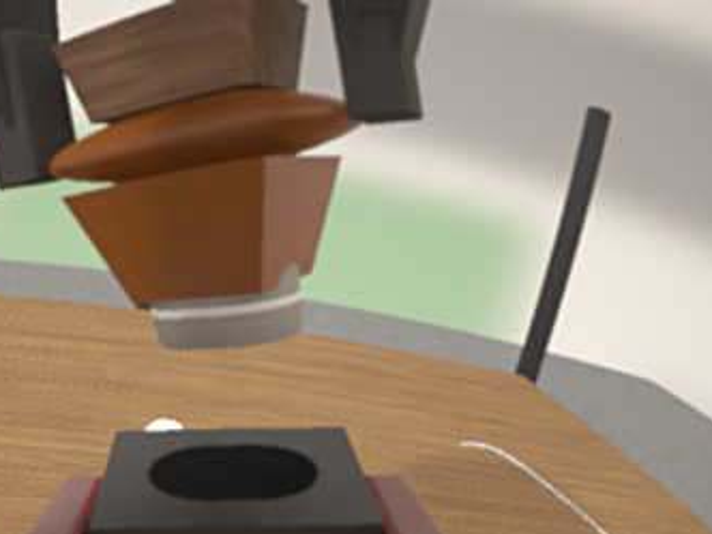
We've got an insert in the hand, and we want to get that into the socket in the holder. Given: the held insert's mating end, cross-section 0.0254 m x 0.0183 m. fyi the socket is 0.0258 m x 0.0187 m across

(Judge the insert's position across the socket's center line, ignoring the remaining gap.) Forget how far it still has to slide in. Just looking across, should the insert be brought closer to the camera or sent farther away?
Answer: closer
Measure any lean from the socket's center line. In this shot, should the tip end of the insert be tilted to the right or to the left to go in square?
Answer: It should be tilted to the left.
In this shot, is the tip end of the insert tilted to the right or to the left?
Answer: It's tilted to the right.
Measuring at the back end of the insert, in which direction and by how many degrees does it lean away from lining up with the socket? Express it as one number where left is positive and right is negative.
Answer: +8°
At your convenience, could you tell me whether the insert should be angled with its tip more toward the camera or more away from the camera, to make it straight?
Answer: Away
